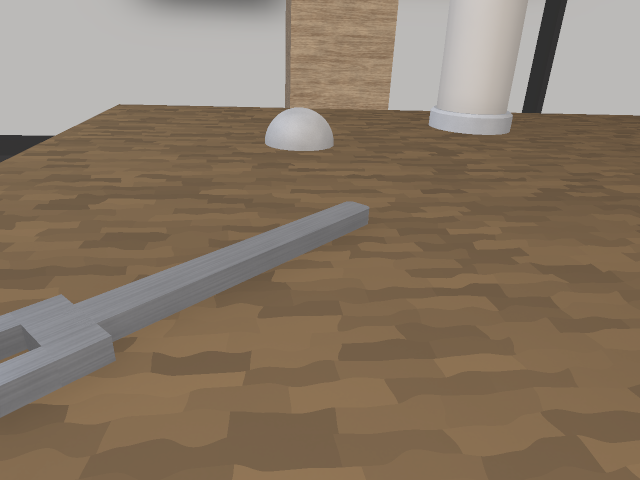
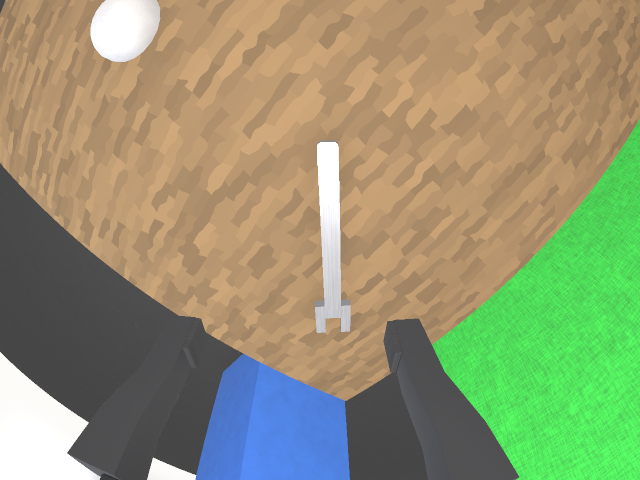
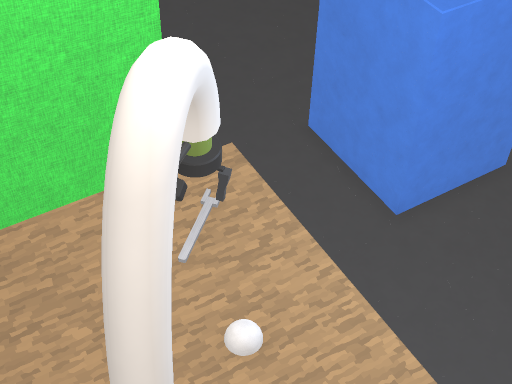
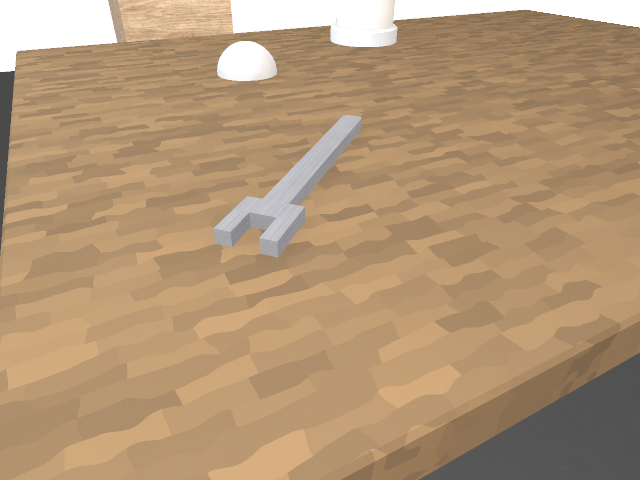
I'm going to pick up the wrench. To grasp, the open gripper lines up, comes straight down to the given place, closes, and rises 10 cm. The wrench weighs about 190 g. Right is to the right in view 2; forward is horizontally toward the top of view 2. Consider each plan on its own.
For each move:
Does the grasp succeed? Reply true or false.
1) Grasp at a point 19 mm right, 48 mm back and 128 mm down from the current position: true
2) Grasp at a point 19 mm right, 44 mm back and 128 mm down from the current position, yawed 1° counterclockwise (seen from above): true
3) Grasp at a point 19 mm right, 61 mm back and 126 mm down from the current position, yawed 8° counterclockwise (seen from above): true
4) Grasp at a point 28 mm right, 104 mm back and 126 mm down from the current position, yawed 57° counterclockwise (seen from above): true
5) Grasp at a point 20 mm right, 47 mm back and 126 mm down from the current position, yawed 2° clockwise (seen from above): true
